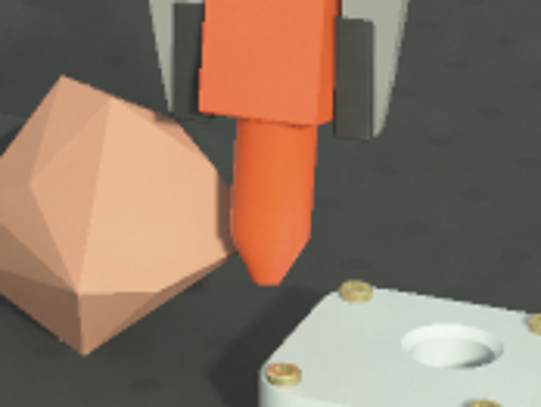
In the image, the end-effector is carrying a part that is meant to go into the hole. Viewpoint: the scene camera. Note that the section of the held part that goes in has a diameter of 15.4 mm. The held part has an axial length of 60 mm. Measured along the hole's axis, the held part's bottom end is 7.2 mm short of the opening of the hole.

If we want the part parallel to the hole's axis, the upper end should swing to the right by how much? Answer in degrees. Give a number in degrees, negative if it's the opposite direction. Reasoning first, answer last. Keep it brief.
Tip at x=266, y=281
50 mm back along its center line: x=284, y=24
If it were straight, that would be at x=267, y=35
The difference has a component of 14.6 px to the right
At about 5.31 px/mm, that's 14.6 / 5.31 = 2.7 mm
Its upper end leans asin(2.7 / 50) = 3° that way, so its tip points to the left
=> -3
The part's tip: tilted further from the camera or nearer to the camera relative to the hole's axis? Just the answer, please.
Nearer
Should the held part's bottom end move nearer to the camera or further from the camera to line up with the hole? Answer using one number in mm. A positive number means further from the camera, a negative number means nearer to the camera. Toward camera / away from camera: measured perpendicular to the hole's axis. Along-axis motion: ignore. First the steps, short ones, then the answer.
Tip at x=266, y=281, hole at x=452, y=346
Gap along the axis ≈ 7.2 mm
Pushed straight in, it lands at x=265, y=316
Its miss has a component of 23.5 px further from the camera
Scale that way ≈ 2.23 px/mm
Offset = 23.5 / 2.23 = 10.5 mm
=> -10.5
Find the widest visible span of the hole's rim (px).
85 px
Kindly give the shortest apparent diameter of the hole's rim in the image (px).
36 px
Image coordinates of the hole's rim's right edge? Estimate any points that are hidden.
x=494, y=347
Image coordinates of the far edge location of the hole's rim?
x=451, y=328
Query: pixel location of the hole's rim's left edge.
x=409, y=344
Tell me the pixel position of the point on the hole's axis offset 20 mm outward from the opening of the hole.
x=454, y=247
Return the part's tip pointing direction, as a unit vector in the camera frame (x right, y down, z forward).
[-0.06, 0.99, 0.09]
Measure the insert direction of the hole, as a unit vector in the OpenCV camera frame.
[0.02, 0.96, 0.27]
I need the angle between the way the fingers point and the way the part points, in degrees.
12°
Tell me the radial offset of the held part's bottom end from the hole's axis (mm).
36.9 mm
